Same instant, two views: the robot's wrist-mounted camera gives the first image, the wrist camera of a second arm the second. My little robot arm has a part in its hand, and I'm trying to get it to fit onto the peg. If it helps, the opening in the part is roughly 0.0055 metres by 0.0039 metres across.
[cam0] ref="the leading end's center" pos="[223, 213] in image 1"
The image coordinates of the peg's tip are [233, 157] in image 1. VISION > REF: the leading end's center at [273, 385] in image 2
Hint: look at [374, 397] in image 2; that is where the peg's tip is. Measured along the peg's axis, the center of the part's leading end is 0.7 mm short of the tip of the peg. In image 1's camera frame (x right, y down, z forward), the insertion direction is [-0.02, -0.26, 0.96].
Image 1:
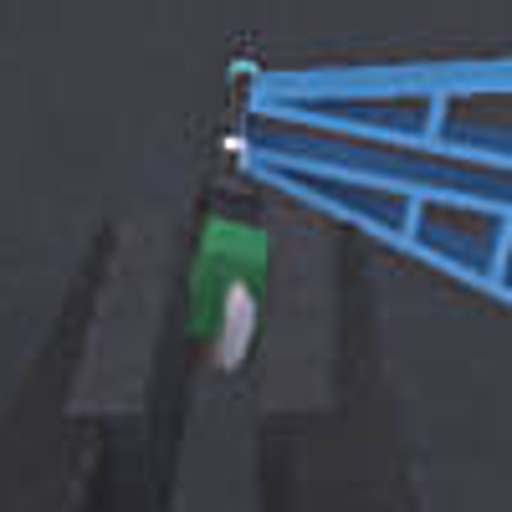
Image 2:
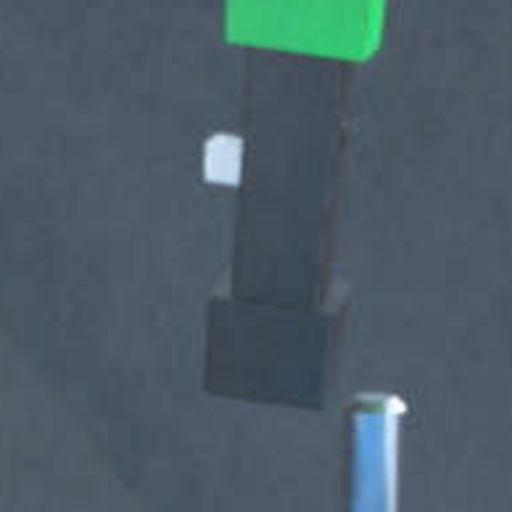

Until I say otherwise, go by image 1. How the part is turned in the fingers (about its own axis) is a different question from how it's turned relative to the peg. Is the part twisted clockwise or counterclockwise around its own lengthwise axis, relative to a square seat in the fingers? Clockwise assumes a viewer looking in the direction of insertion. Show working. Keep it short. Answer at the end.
Across its leading end, its midline runs from [194, 205] to [251, 221]
Square in the fingers, that would run from [193, 214] to [252, 212]
So it's rolled about 19° clockwise
Answer: clockwise

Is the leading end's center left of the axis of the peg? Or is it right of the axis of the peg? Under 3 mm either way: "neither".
neither

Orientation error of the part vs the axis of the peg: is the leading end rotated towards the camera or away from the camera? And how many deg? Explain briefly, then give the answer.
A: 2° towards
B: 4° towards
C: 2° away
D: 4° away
If it were straight, the part would be seen about 18° from end-on
It's seen about 14° from end-on
Its tail end leans 18 - 14 = 4° towards the camera, so its leading end points away from the camera
Answer: D

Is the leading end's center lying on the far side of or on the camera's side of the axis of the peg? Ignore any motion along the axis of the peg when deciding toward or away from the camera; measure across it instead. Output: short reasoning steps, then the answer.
Image 1: leading end at [223, 213], peg at [233, 157]
Image 2: leading end at [273, 385], peg at [374, 397]
Let g be the gap along the axis, d the offset away from image 1's camera, and s the offset to the right in image 1
s ≈ -0.6 mm
In image 1 it looks 8.4 mm out along the axis: 0.27 g + 0.96 d + 0.01 s = 8.4
In image 2 it looks 0.7 mm out along the axis: 0.95 g - 0.02 d - 0.31 s = 0.7
Solving: g = 0.7 mm, d = 8.6 mm
Answer: far side

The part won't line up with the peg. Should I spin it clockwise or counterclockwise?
Spin it 6° counterclockwise.
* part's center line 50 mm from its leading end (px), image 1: [235, 319]
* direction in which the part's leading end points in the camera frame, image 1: [-0.09, -0.19, 0.98]
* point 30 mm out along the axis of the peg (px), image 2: [387, 16]
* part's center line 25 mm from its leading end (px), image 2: [301, 76]
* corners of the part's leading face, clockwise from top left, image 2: [224, 358], [341, 377], [325, 413], [201, 393]
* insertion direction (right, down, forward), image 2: [-0.03, 0.90, 0.43]
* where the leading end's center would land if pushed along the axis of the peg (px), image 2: [273, 393]
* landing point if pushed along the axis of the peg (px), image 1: [223, 211]

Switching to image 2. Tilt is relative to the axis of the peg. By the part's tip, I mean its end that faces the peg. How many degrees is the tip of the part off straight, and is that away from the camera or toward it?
3°, away from the camera

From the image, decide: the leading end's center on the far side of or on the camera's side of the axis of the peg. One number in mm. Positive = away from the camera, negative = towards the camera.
0.3
